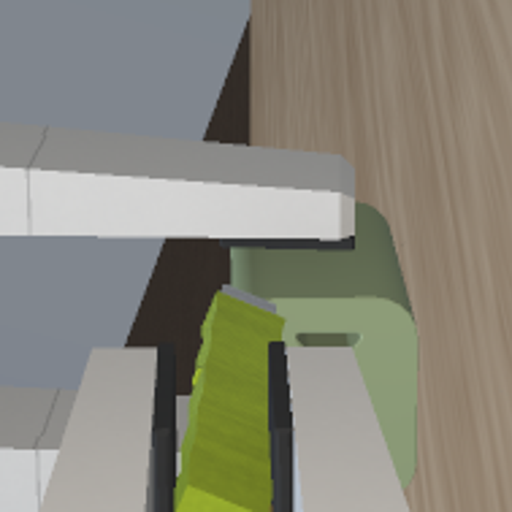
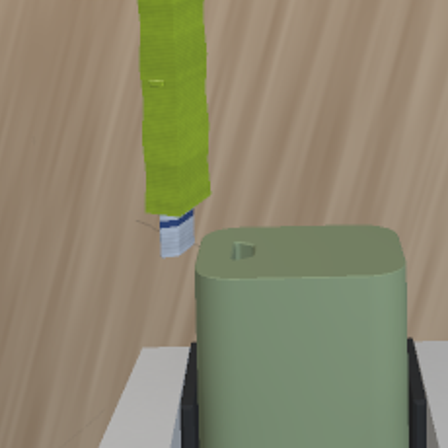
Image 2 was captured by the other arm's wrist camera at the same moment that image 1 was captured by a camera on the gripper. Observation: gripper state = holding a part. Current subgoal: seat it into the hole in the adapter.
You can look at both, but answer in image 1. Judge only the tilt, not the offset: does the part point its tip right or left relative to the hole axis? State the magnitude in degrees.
right, 4°

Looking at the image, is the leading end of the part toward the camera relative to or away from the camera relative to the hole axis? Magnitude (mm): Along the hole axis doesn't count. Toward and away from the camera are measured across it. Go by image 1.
toward, 7 mm

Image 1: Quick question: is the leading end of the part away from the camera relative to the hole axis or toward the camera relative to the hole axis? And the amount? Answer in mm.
toward, 7 mm

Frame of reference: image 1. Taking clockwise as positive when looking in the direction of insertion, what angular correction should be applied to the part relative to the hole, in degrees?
-22°

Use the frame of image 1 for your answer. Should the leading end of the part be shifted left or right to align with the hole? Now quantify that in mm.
right, 7 mm
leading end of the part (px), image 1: x=246, y=300
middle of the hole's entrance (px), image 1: x=328, y=344
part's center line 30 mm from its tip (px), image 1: x=225, y=465
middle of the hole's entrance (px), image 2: x=243, y=250
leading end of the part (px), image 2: x=180, y=249
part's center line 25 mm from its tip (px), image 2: x=171, y=2
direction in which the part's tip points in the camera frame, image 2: [0.02, 0.99, 0.15]
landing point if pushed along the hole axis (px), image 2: x=181, y=275
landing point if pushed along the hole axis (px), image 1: x=246, y=288

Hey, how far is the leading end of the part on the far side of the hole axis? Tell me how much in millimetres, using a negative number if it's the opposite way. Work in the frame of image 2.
-8
